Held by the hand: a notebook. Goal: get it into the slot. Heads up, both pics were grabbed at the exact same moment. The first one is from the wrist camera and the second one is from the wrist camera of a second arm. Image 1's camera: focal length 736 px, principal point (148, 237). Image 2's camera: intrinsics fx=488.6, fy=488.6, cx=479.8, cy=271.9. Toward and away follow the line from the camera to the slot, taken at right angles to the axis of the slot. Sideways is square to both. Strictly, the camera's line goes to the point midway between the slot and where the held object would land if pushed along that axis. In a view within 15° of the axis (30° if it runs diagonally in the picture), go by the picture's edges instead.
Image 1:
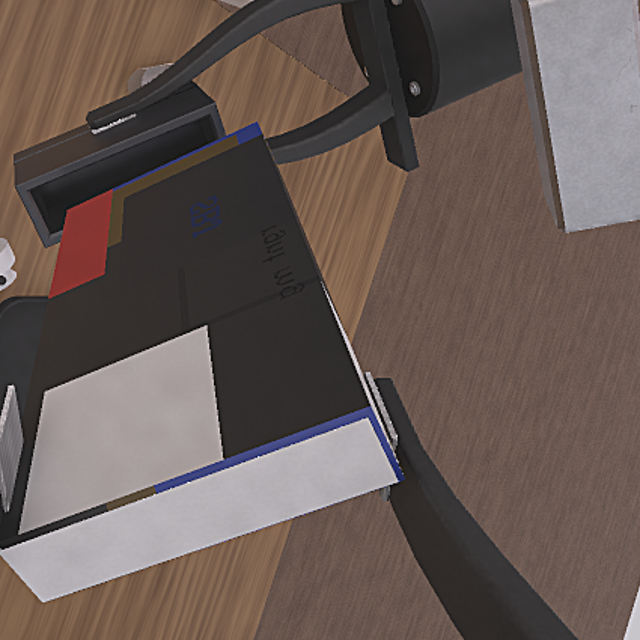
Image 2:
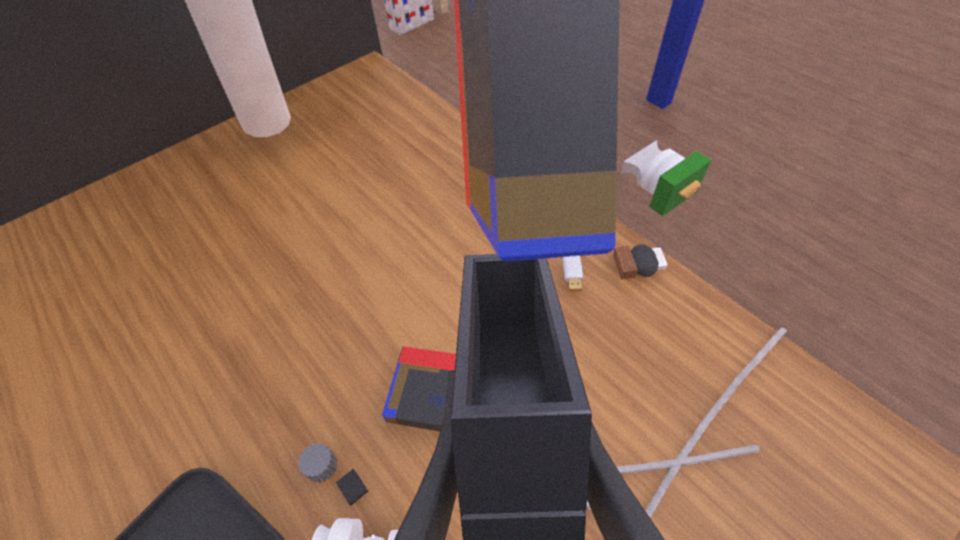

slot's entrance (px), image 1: (128, 177)
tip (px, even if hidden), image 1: (171, 187)
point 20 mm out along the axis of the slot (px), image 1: (138, 198)
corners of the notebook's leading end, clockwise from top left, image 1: (70, 210), (256, 123), (275, 164), (92, 246)
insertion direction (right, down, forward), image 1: [-0.17, -0.41, 0.90]
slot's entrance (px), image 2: (510, 311)
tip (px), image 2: (517, 223)
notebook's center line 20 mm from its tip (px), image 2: (514, 117)
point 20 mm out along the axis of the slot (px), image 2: (507, 233)
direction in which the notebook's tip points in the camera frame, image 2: [0.05, 0.96, 0.26]
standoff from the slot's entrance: 26.0 mm
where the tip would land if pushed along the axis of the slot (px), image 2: (520, 334)
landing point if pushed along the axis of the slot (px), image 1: (155, 160)

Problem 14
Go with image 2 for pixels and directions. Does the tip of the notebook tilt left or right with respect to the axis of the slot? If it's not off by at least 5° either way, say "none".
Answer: none

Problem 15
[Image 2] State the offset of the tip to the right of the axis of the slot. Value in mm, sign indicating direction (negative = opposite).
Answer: 2.1

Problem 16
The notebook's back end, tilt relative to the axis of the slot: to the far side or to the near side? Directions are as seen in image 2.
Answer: far side

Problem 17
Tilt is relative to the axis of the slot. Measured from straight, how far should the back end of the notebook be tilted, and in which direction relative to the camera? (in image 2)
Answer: 10°, toward the camera

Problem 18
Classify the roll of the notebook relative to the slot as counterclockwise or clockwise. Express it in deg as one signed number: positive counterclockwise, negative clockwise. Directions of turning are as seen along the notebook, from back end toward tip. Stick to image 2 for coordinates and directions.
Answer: 7

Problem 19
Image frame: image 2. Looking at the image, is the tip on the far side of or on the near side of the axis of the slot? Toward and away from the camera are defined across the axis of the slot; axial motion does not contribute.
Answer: near side

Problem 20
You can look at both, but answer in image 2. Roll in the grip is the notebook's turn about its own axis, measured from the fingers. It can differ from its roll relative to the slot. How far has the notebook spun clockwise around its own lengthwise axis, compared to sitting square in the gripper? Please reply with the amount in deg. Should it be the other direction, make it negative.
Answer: -24

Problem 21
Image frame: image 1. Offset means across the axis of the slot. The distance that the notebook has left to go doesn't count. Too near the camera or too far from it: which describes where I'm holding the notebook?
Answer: Too near the camera.

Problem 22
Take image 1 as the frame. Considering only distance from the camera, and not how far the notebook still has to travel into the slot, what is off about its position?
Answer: It is too close to the camera
